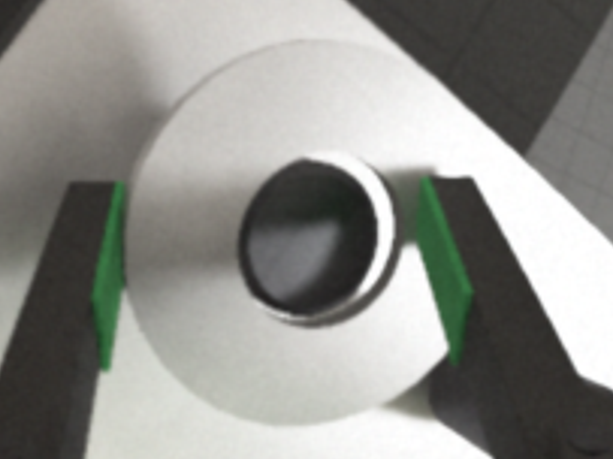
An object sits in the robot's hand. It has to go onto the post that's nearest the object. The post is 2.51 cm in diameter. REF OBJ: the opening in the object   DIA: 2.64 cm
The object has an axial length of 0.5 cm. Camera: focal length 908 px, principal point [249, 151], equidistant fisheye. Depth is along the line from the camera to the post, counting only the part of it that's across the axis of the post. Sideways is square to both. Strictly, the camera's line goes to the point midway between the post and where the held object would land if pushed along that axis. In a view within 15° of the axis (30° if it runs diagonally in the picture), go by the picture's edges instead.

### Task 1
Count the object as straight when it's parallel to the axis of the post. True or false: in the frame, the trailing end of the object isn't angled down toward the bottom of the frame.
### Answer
False
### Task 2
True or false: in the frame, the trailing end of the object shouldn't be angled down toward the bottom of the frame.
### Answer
True
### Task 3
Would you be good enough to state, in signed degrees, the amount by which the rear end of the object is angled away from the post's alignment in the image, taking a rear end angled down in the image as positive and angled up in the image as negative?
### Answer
+3.2°
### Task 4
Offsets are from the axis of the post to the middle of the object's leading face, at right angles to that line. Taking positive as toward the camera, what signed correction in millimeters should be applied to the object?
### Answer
-2 mm
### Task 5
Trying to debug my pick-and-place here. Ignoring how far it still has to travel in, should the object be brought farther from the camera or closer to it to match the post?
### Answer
Farther
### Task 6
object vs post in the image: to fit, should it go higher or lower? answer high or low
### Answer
low
